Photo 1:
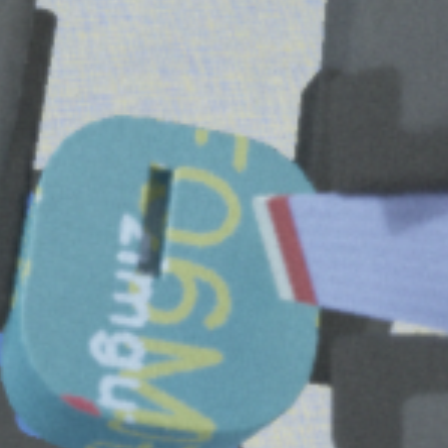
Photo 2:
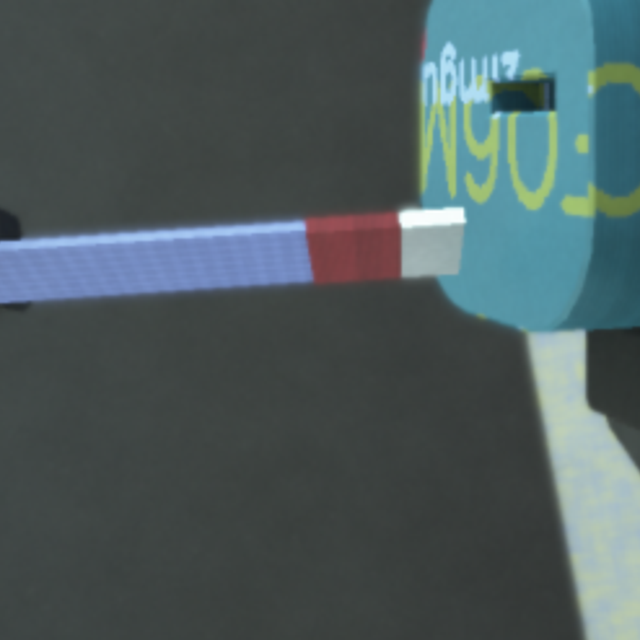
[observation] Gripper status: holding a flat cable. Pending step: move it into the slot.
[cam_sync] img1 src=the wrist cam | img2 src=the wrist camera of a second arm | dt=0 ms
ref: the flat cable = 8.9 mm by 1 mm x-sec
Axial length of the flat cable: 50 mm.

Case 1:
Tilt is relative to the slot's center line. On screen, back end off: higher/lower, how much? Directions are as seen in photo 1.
Lower, 19°
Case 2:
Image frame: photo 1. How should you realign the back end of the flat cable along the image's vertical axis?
Tilt it up
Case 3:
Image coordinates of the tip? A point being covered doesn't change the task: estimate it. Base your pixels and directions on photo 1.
[271, 247]
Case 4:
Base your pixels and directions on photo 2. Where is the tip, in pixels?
[460, 242]
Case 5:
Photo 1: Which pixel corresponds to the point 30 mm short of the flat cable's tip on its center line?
[400, 259]
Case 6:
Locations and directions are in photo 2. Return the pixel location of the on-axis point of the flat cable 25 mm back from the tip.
[77, 268]
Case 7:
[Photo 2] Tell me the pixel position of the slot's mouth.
[518, 96]
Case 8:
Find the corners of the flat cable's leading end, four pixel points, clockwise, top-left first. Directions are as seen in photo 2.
[463, 208], [464, 222], [458, 273], [457, 260]
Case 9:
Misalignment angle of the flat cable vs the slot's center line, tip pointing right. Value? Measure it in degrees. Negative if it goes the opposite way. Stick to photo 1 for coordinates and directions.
-1
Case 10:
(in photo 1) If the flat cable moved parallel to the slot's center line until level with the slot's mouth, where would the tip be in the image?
[261, 259]
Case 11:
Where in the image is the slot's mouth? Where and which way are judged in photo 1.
[156, 220]
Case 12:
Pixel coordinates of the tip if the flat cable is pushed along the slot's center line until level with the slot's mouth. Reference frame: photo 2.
[507, 240]
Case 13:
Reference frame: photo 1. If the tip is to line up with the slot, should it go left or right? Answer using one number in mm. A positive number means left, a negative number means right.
9
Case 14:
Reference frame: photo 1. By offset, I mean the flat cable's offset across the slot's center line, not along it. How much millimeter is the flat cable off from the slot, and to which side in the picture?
9 mm to the right
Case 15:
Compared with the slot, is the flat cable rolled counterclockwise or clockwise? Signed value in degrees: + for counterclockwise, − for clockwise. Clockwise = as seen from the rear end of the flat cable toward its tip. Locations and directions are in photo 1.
28
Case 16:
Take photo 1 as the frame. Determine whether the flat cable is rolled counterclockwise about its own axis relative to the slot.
Yes
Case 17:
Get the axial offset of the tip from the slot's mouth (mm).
3 mm
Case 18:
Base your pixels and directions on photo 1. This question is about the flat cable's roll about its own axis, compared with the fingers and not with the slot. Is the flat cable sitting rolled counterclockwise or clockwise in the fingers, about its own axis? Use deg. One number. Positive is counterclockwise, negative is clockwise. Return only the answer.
17
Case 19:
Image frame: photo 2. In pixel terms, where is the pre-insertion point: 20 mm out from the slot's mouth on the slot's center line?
[218, 92]
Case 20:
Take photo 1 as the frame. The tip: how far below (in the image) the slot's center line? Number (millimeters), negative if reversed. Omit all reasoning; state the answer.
3
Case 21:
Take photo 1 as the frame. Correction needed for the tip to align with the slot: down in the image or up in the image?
Up
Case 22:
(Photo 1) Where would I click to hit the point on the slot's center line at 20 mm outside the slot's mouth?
[209, 135]
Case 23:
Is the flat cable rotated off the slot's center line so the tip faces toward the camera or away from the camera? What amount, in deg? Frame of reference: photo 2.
Toward, 19°
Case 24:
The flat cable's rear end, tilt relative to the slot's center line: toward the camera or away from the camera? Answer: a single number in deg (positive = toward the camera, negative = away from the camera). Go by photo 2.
-19
